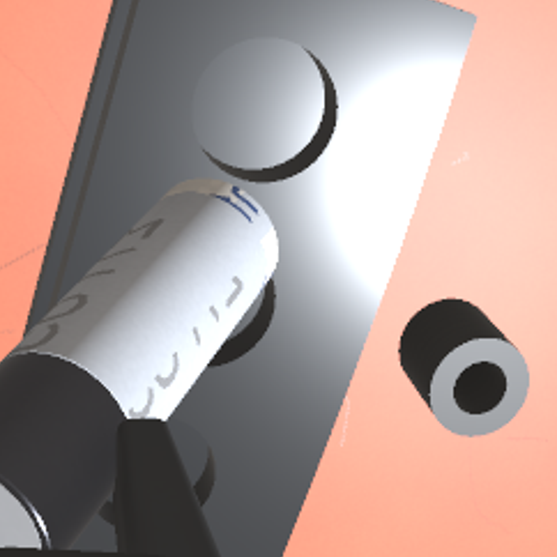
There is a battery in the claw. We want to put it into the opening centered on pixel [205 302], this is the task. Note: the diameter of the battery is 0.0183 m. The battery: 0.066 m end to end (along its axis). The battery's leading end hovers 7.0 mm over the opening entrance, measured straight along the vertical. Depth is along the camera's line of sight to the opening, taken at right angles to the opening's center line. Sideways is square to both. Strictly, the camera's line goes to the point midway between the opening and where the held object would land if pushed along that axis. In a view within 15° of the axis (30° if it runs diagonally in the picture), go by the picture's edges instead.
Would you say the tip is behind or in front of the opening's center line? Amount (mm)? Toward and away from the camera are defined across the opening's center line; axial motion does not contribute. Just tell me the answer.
in front, 10.7 mm
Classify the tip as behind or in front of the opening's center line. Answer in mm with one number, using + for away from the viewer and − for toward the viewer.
-10.7
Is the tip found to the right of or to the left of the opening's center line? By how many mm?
right, 5.0 mm
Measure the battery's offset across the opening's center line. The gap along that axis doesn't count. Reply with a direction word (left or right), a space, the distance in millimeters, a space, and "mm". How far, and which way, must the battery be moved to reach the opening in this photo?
left 5.0 mm
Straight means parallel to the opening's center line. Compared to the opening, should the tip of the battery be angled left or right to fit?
Left.
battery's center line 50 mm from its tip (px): (40, 444)
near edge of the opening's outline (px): (176, 241)
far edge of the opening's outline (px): (233, 360)
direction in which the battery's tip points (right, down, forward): [0.49, -0.54, 0.69]
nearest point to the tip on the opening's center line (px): (213, 319)
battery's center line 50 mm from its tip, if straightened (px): (293, 393)
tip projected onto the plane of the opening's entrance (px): (207, 223)
